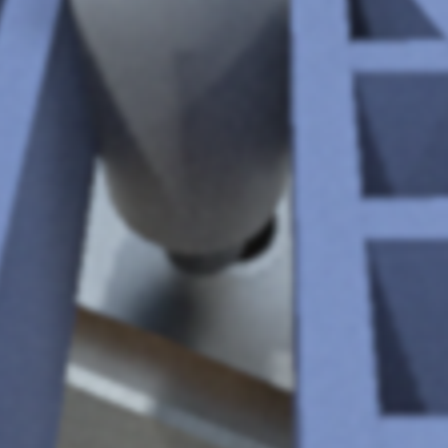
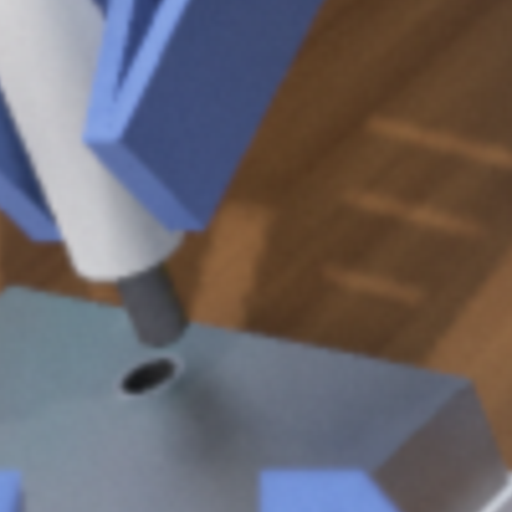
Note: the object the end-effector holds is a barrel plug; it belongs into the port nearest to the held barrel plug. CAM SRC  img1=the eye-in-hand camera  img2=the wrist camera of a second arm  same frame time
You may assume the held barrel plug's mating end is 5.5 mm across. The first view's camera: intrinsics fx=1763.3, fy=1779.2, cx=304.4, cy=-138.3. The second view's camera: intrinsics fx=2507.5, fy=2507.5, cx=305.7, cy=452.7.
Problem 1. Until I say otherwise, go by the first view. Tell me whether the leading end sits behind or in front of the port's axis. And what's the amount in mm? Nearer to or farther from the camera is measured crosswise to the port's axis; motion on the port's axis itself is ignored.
In front, 3 mm
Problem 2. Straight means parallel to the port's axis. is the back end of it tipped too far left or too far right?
left
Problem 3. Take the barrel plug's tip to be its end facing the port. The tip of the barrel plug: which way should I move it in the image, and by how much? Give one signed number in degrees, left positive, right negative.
3°
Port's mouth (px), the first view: x=234, y=223
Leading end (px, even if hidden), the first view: x=203, y=242
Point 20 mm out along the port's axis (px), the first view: x=245, y=77
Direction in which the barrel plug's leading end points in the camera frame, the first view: [-0.01, 0.59, 0.81]
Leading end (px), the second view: x=165, y=337
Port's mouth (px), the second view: x=148, y=376
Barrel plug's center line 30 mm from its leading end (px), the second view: x=63, y=80
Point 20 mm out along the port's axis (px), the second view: x=71, y=212
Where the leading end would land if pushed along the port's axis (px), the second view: x=176, y=359
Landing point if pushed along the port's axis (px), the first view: x=202, y=260
